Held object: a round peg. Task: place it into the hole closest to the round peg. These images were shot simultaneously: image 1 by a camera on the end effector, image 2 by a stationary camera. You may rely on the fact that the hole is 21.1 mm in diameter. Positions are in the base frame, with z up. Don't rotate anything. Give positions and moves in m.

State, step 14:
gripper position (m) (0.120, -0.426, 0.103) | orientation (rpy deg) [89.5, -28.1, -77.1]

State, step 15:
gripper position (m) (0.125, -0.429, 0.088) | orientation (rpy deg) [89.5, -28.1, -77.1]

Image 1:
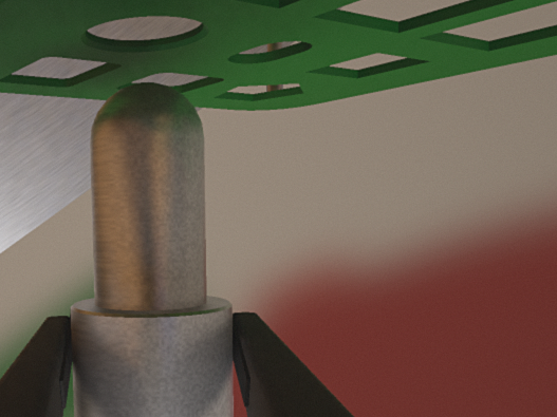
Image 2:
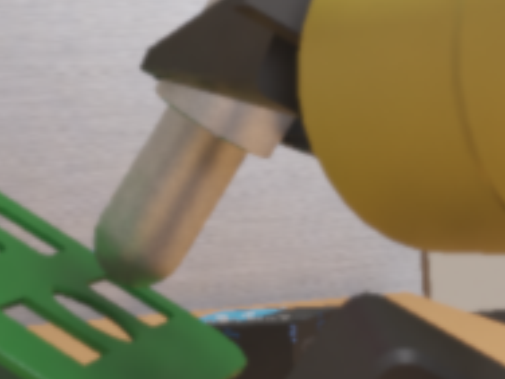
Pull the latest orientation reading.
[89.5, -28.1, -77.1]
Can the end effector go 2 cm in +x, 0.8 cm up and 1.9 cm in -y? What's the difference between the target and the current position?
(0.020, -0.019, 0.008)
